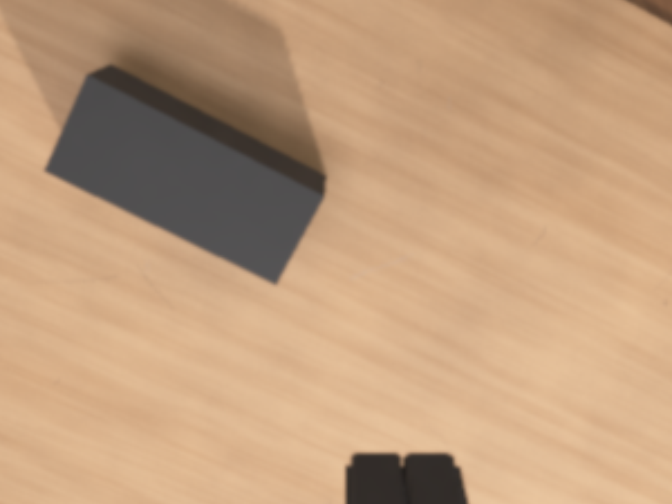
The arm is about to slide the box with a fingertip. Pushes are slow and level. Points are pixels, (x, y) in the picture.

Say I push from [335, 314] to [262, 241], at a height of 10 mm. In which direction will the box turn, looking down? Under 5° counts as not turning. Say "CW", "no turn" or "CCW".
no turn
